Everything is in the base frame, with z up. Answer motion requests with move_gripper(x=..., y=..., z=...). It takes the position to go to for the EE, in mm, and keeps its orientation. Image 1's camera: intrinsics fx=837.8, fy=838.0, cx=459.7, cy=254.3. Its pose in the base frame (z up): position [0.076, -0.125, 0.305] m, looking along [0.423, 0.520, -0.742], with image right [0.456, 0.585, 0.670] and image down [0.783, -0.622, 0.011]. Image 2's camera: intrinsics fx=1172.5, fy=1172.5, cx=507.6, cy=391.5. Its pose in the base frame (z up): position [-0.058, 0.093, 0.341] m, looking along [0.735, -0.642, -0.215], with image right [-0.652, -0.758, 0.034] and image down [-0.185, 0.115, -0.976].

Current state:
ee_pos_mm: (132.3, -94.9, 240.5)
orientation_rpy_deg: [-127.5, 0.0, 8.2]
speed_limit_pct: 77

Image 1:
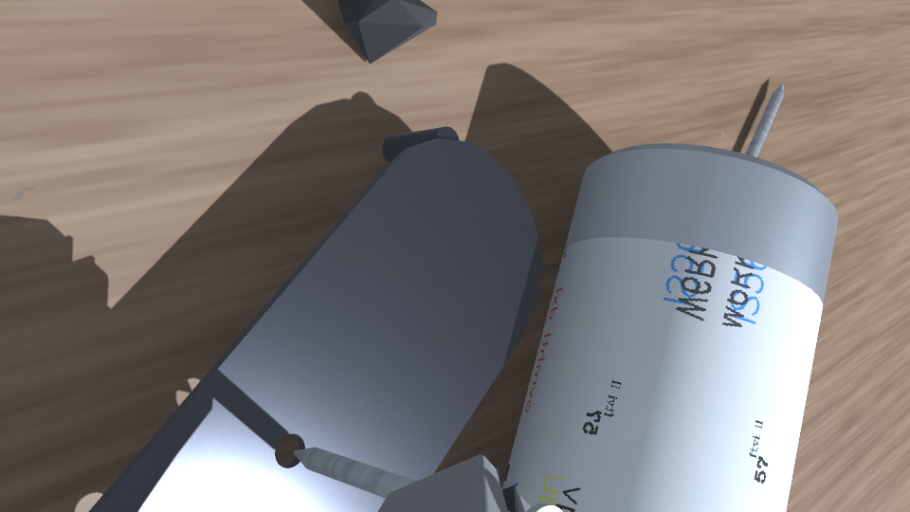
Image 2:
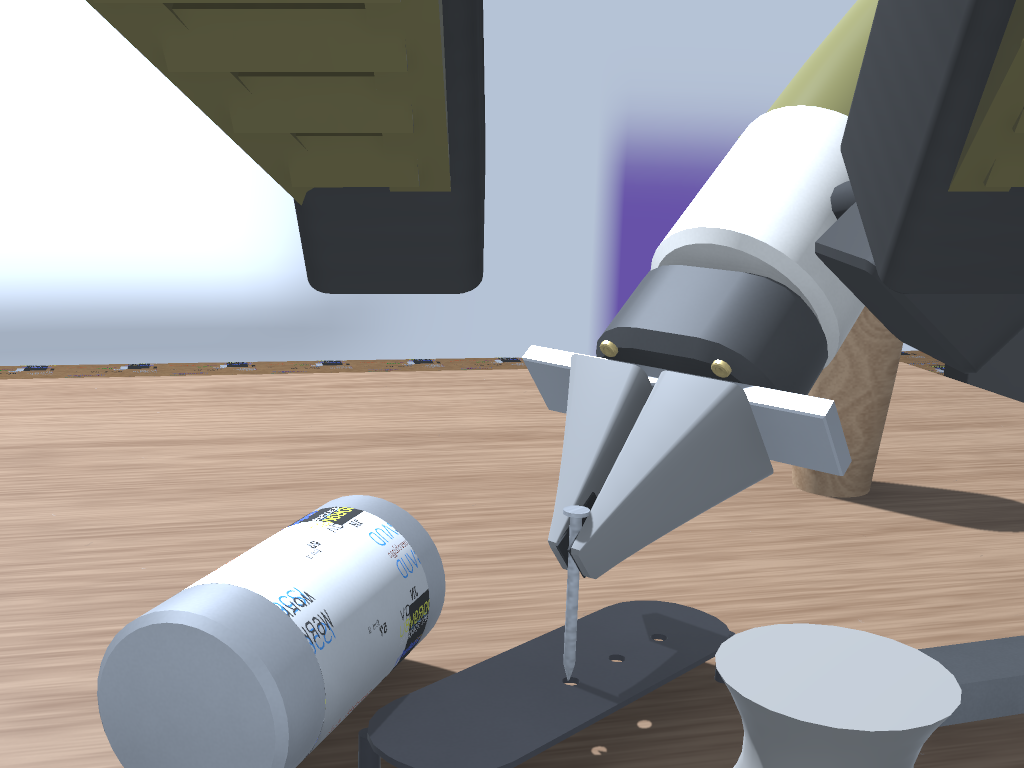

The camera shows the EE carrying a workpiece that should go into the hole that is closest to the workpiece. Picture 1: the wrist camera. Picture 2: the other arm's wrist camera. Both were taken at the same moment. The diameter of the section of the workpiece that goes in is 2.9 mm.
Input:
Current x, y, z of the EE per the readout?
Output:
(132.3, -94.9, 240.5)
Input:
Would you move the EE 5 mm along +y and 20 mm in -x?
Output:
move_gripper(x=112.3, y=-89.9, z=240.5)
